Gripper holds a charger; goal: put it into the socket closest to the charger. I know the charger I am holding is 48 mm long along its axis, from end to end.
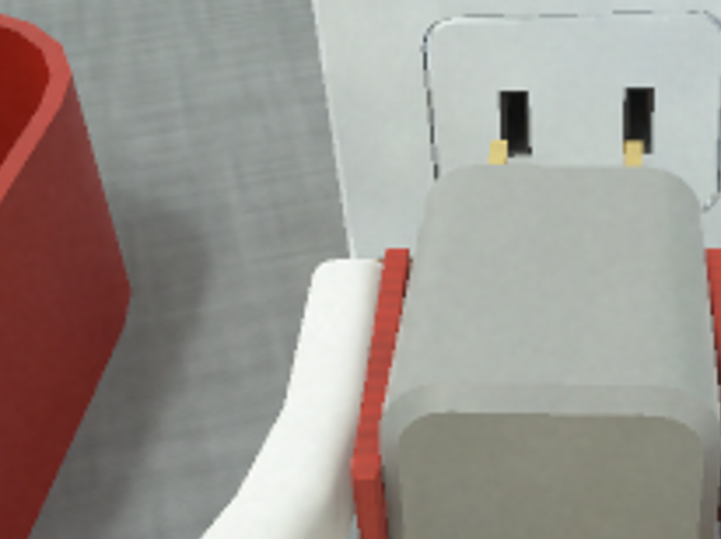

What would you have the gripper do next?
Tilt the charger's tail end 3° farther from the camera, pivoting on its tip. Shift the charger 1.1 mm right and 1.8 mm farther from the camera. Then slide it straight in.
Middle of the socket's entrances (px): [576, 122]
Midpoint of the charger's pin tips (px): [566, 167]
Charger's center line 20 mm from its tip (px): [560, 284]
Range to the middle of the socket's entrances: 14.8 cm
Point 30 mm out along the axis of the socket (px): [580, 302]
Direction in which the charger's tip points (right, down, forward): [0.03, -0.60, 0.80]
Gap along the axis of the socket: 11.2 mm
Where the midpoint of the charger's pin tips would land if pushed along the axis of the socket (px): [565, 107]
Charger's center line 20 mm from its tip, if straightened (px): [567, 295]
